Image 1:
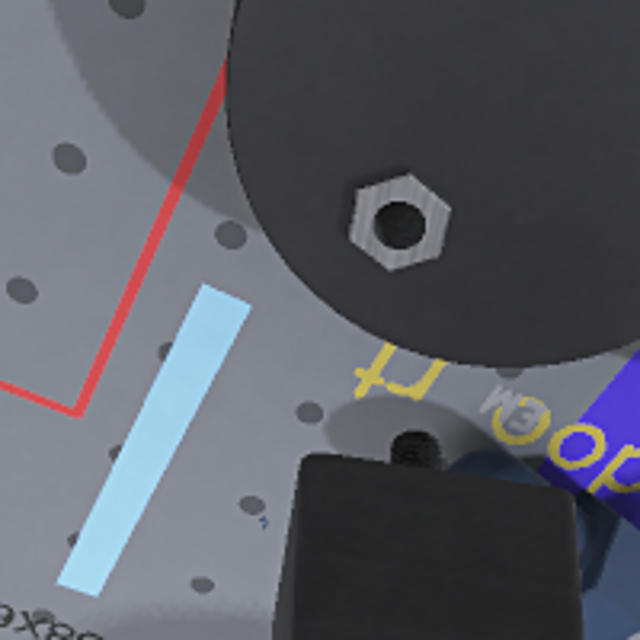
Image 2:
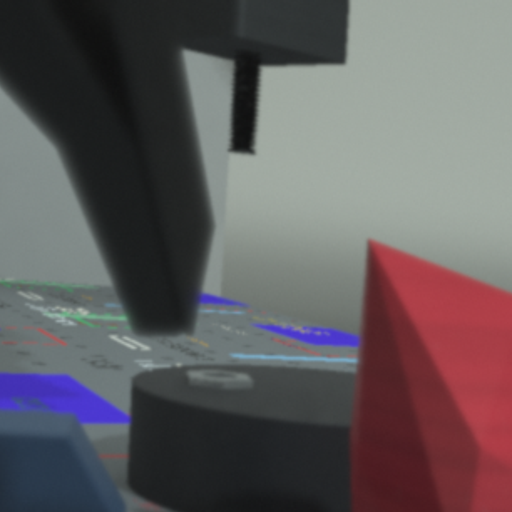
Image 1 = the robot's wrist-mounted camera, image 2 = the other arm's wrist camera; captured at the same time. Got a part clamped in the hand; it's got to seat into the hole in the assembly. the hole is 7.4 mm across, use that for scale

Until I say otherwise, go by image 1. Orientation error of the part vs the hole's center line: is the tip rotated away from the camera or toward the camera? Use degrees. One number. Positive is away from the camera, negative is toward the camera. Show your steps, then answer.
If it were straight, the part would be seen about 41° from end-on
It's seen about 41° from end-on
Its rear end leans 41 - 41 = 0°
Final answer: 0
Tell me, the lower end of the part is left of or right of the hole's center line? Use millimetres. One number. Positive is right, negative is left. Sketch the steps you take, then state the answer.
Tip at [415, 447], hole at [399, 225]
Gap along the axis ≈ 45.3 mm
Pushed straight in, it lands at [415, 225]
Its miss has a component of 16.3 px right
Scale that way ≈ 7.23 px/mm
Offset = 16.3 / 7.23 = 2.3 mm
Final answer: 2.3
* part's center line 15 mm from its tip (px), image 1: [415, 539]
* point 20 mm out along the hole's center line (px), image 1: [398, 315]
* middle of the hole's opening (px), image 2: [219, 375]
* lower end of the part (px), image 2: [241, 153]
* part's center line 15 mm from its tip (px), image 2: [246, 74]
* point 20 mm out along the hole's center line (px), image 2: [225, 279]
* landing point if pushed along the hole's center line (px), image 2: [227, 376]
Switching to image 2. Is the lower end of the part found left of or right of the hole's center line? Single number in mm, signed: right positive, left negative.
1.7
